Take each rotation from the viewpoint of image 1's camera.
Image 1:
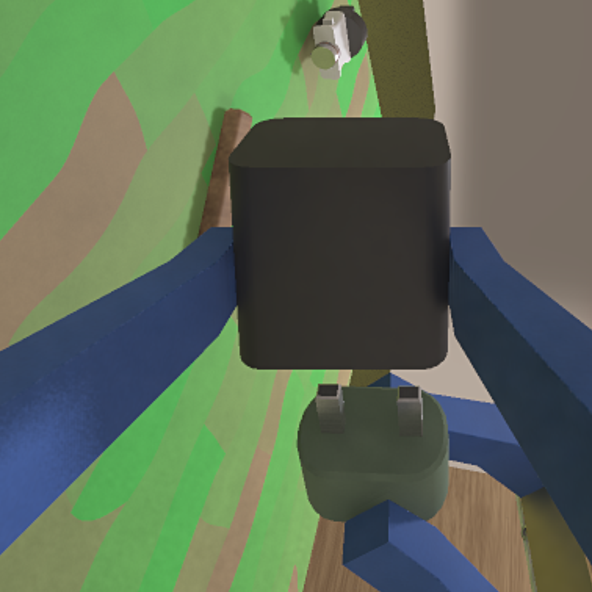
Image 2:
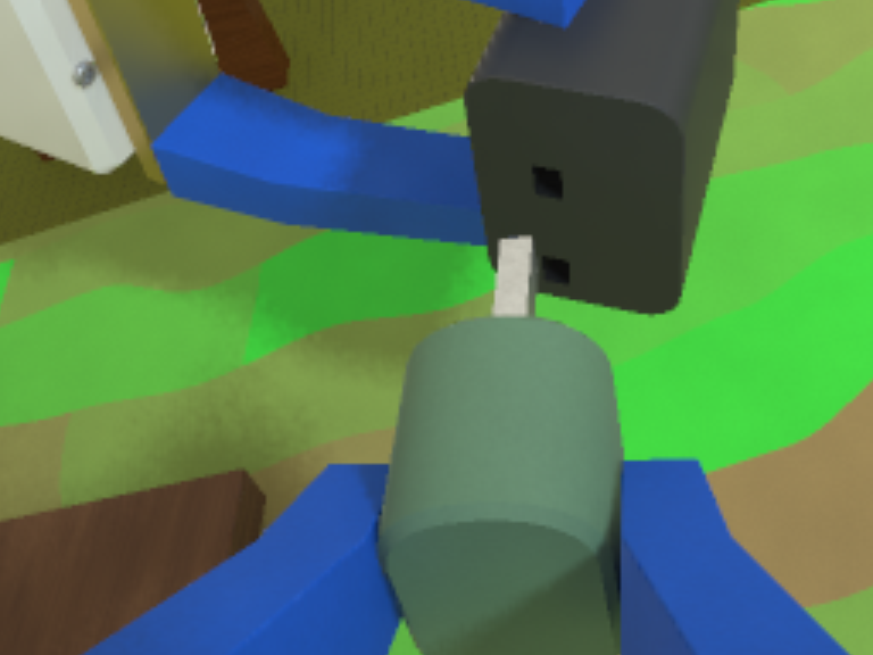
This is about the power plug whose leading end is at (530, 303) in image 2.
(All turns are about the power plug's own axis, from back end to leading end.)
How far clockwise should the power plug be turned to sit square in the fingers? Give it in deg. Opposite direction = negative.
-4
